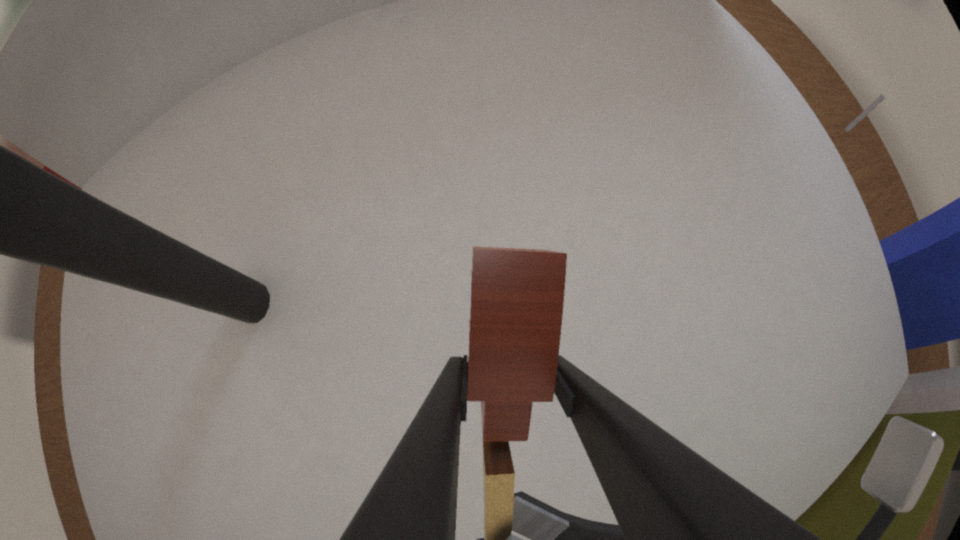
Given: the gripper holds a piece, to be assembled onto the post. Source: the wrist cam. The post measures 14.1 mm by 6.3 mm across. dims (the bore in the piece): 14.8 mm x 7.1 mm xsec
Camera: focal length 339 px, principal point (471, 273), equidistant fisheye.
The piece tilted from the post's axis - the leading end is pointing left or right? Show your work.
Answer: Leading end at (502, 422)
30 mm back along its center line: (510, 309)
If it were straight, that would be at (502, 310)
The difference has a component of 8.8 px right
At about 4.35 px/mm, that's 8.8 / 4.35 = 2.0 mm
Its rear end leans asin(2.0 / 30) = 4° that way, so its leading end points left
So: left

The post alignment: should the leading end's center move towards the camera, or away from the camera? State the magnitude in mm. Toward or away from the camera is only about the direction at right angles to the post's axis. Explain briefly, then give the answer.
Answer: Leading end at (502, 422), post at (497, 455)
Gap along the axis ≈ 2.3 mm
Pushed straight on, it lands at (502, 429)
Its miss has a component of 25.4 px away from the camera
Scale that way ≈ 2.34 px/mm
Offset = 25.4 / 2.34 = 10.9 mm
So: towards, 10.9 mm

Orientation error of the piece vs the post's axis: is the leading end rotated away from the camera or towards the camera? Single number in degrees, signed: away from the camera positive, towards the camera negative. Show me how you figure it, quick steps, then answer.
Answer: If it were straight, the piece would be seen about 57° from end-on
It's seen about 59° from end-on
Its rear end leans 59 - 57 = 2° away from the camera, so its leading end points towards the camera
So: -2

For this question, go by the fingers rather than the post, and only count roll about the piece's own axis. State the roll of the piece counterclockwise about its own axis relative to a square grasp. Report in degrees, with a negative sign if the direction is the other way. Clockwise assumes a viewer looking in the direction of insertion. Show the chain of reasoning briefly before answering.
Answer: Across its leading end, its midline runs from (481, 422) to (523, 422)
Square in the fingers, that would run from (481, 422) to (523, 422)
So it's rolled about 0°
So: 0

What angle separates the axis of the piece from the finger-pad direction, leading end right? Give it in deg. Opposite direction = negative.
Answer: -2
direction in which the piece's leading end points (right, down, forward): [-0.04, 0.99, 0.10]
